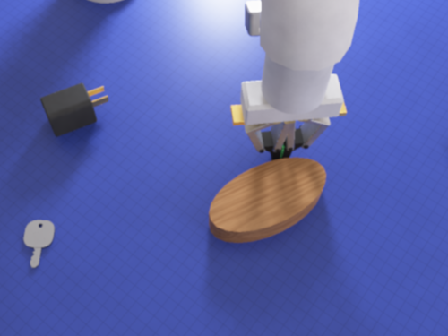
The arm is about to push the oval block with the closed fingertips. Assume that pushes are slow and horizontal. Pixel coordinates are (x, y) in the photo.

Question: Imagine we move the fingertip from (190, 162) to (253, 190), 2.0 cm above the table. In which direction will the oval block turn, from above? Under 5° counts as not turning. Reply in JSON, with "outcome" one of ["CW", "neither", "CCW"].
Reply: {"outcome": "neither"}

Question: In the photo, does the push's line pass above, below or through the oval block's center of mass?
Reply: Through it
